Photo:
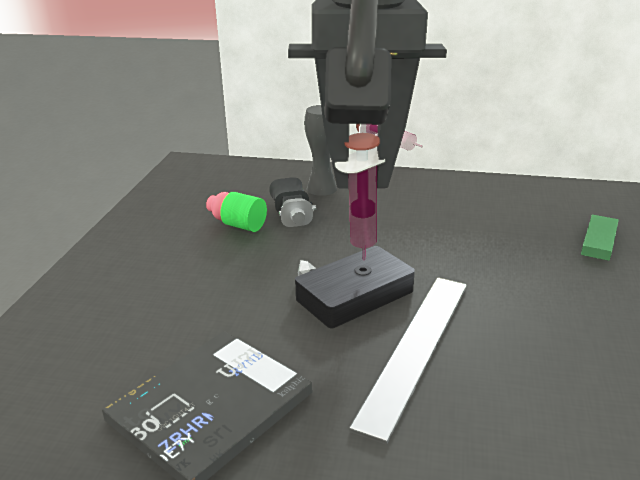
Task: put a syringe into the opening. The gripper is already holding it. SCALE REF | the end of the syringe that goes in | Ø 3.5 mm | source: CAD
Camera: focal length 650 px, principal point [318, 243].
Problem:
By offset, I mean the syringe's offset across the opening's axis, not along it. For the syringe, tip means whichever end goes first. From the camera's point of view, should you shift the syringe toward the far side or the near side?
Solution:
The far side

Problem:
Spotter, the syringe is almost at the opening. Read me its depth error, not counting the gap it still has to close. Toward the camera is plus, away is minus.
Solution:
+3.2 mm

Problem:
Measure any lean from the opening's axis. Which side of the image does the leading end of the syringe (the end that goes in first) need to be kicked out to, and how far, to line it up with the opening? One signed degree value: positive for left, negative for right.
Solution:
2°

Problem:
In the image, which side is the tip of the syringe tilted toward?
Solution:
Right

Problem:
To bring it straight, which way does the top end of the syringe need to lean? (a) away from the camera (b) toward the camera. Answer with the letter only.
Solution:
a

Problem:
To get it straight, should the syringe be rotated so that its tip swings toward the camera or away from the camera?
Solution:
Toward the camera
